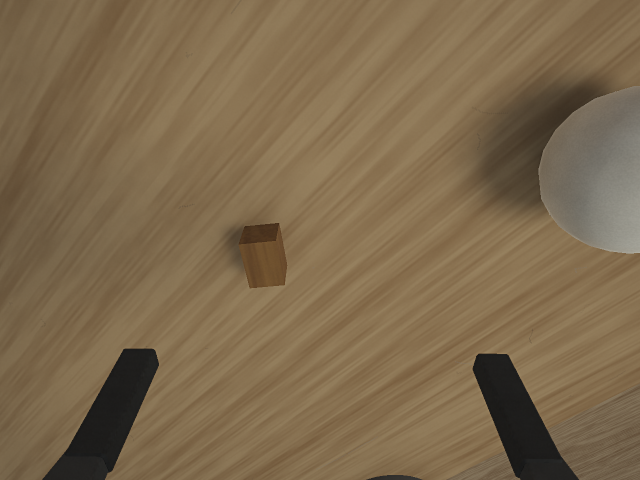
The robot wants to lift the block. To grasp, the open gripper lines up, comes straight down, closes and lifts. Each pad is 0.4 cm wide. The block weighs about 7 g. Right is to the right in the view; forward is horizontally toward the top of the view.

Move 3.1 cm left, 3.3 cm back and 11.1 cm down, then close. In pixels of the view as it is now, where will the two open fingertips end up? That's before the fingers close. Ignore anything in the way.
(182, 247) and (344, 250)

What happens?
It's held firmly, and lifts cleanly.

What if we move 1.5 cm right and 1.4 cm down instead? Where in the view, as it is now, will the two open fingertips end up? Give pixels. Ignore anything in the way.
(221, 322) and (506, 327)

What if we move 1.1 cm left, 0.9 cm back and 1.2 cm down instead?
(142, 346) and (422, 350)

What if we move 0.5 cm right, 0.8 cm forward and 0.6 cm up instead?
(163, 354) and (507, 359)

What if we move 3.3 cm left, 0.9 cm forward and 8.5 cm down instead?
(146, 200) and (346, 203)
